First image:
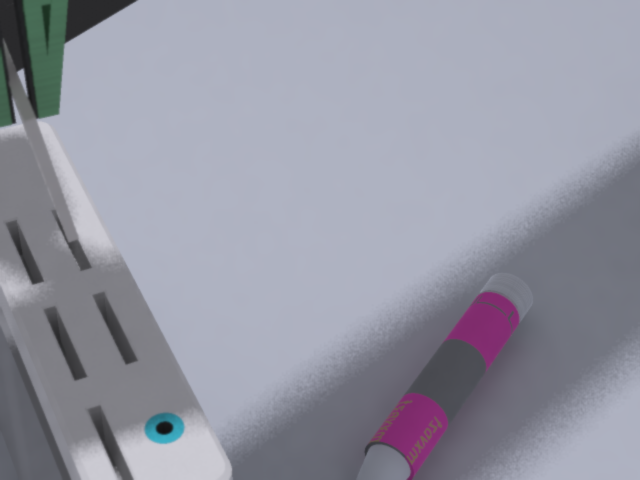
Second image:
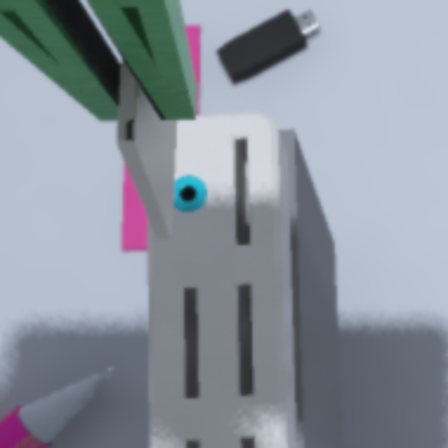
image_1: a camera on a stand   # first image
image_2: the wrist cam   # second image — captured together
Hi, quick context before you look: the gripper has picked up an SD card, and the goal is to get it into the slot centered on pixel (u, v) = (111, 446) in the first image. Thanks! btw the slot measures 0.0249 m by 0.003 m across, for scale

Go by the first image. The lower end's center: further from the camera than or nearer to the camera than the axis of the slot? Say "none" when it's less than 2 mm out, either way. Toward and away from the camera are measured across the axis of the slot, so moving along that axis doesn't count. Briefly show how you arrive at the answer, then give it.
The first image: lower end at [57, 199], slot at [111, 446]
The second image: lower end at [168, 167], slot at [241, 190]
Let g be the gap along the axis, d the offset away from the first image's camera, and s the offset to the right in the first image
s ≈ -4.1 mm
In the first image it looks 48.7 mm out along the axis: 0.63 g + 0.77 d + 0.01 s = 48.7
In the second image it looks 8.5 mm out along the axis: 0.4 g - 0.69 d + 0.6 s = 8.5
Solving: g = 56.6 mm, d = 17.0 mm
So: Further

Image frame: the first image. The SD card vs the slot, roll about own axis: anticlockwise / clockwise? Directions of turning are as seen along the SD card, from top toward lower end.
Clockwise

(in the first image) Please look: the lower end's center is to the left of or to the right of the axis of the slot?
Left

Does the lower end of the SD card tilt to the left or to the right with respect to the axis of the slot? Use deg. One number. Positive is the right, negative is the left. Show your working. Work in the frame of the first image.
Lower end at [57, 199]
30 mm back along its center line: [16, 86]
If it were straight, that would be at [39, 73]
The difference has a component of 24.7 px to the left
At about 5.7 px/mm, that's 24.7 / 5.7 = 4.3 mm
Its top leans asin(4.3 / 30) = 8° that way, so its lower end points to the right
So: 8

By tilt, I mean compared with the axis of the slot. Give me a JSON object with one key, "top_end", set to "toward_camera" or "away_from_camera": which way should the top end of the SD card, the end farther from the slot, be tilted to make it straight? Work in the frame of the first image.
{"top_end": "away_from_camera"}

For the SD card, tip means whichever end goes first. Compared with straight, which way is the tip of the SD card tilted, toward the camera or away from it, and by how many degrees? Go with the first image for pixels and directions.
Away from the camera, 5°

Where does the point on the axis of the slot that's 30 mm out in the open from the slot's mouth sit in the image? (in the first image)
[99, 351]

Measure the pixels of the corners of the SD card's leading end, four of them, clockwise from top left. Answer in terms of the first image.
[37, 162], [46, 159], [79, 239], [68, 243]

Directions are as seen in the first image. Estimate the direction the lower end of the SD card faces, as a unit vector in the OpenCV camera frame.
[0.09, 0.65, 0.75]

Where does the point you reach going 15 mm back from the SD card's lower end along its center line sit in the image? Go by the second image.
[153, 119]

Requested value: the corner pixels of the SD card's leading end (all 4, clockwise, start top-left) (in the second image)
[165, 96], [178, 97], [172, 241], [157, 240]

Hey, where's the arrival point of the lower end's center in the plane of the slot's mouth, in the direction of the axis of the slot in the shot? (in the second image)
[245, 264]

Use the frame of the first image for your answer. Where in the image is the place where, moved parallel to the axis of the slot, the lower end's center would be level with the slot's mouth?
[85, 391]
